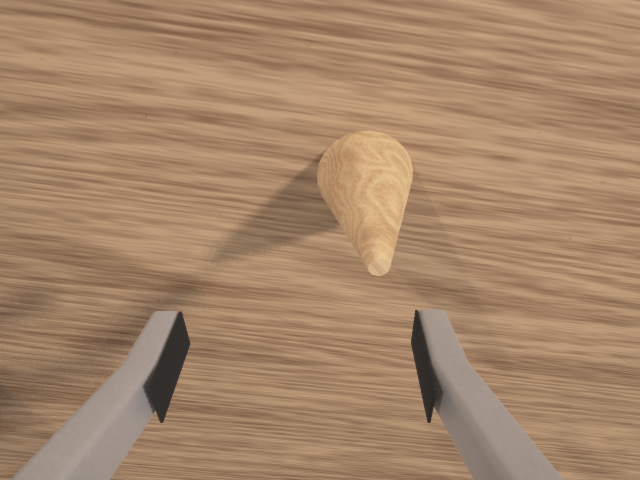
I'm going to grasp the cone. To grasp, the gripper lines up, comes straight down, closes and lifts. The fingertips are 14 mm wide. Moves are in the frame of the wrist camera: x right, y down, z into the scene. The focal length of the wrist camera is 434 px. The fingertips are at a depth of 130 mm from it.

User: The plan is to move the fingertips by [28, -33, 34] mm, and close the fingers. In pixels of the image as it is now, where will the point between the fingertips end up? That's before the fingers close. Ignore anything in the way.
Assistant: [376, 221]

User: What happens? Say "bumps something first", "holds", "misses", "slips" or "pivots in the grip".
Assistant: holds

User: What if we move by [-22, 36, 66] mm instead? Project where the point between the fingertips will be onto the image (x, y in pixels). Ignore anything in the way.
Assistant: [256, 378]

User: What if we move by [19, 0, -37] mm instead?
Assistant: [376, 361]

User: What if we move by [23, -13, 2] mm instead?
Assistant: [374, 284]

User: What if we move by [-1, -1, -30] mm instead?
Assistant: [287, 349]

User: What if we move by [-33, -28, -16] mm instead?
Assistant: [170, 234]

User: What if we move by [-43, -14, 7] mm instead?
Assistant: [163, 278]

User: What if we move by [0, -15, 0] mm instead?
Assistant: [298, 277]

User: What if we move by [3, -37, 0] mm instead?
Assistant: [310, 203]
